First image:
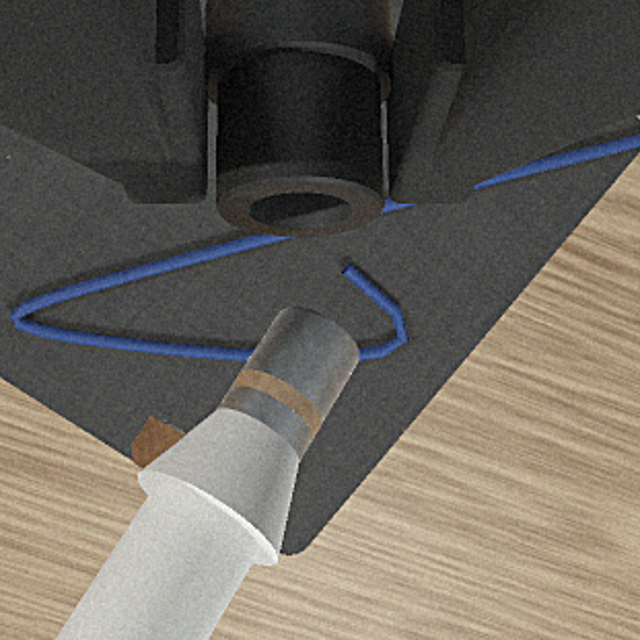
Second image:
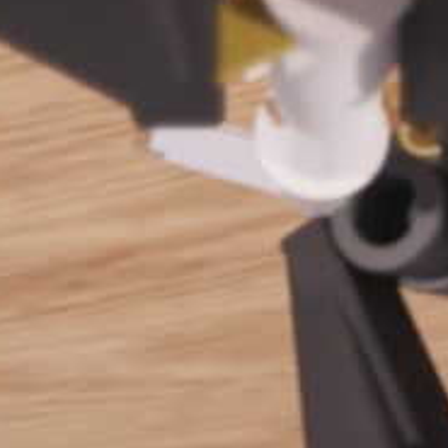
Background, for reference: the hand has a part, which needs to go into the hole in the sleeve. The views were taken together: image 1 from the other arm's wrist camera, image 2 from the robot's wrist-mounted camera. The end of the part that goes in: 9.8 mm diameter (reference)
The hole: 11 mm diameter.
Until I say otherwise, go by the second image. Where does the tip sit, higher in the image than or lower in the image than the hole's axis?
Higher

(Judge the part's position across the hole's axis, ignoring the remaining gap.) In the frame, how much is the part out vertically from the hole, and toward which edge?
1 mm, toward the top edge

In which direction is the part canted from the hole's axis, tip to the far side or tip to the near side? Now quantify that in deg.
Far side, 29 degrees

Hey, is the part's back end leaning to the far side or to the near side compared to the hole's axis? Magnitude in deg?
Near side, 29 degrees

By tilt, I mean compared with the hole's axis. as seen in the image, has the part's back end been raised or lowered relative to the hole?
it's been raised.

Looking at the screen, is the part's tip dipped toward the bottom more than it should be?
Yes

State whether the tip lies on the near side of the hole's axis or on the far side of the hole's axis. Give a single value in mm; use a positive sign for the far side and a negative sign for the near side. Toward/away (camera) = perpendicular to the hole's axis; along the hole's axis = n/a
4

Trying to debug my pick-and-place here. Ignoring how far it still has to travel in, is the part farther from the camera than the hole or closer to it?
Farther
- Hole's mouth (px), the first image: (299, 211)
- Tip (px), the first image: (319, 335)
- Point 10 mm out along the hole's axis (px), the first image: (300, 302)
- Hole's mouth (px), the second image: (382, 209)
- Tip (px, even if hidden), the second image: (316, 181)
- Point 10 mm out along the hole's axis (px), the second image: (348, 198)
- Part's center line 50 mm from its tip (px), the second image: (329, 56)
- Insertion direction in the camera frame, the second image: [0.54, 0.15, 0.83]
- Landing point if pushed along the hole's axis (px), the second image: (360, 195)
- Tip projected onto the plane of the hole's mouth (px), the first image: (318, 222)

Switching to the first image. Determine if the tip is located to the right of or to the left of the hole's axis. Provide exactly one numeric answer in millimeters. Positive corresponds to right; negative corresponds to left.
2

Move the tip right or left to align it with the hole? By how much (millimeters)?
Left, 2 mm
